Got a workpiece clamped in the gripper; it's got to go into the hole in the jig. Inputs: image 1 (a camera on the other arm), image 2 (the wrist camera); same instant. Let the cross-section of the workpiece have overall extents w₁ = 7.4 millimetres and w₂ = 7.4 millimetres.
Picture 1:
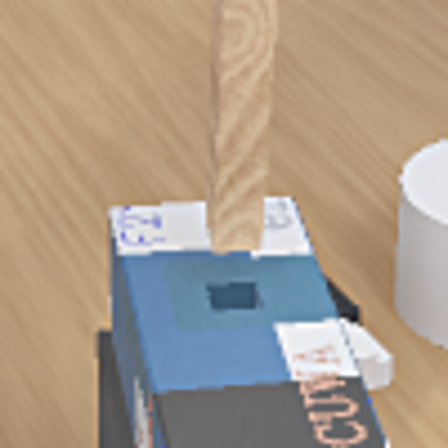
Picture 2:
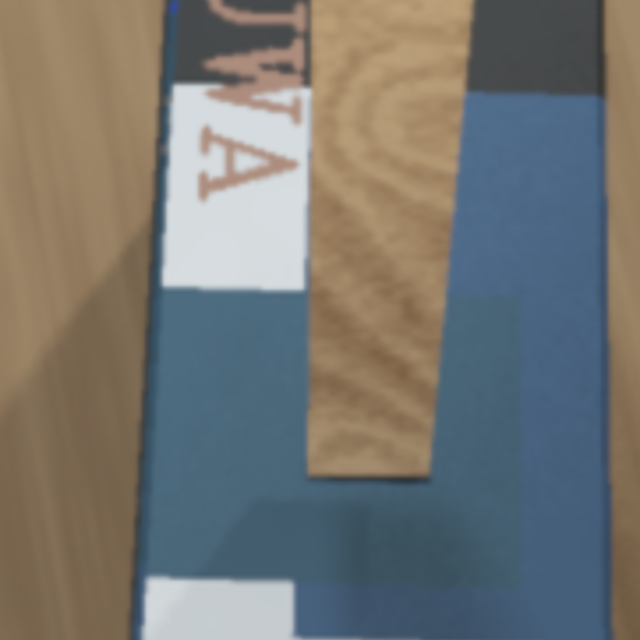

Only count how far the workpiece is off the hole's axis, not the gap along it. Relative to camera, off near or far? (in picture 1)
Far
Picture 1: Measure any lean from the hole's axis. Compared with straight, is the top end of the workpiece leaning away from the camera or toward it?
Toward
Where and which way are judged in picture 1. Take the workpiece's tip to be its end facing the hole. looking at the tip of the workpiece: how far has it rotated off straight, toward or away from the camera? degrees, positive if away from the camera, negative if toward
+8°
